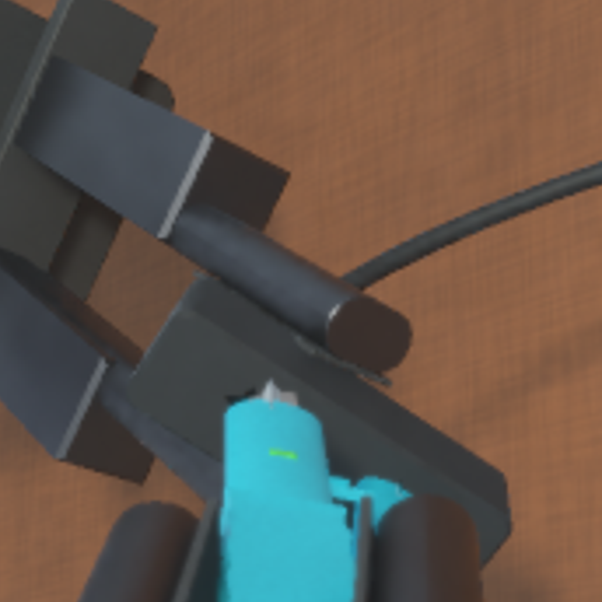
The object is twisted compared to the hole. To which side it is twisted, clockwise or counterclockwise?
Counterclockwise
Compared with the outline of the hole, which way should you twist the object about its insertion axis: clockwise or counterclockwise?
Twist it clockwise.
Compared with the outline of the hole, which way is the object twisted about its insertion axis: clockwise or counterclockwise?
It's twisted counterclockwise.
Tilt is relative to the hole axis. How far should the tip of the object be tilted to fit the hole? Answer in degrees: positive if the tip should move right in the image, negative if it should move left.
+6°
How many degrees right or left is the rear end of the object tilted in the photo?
6° right.
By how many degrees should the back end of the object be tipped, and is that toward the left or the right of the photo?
6°, toward the left.
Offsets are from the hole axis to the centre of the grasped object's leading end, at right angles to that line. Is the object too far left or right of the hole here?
right
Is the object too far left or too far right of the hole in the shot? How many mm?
Right, 2.8 mm
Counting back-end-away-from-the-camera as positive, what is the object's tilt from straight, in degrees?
-3 degrees
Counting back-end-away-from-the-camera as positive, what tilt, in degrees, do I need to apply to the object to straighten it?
3 degrees
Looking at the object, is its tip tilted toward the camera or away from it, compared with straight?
away
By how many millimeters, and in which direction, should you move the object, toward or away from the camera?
7.4 mm away from the camera
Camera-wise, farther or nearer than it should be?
Nearer
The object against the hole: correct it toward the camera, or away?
away
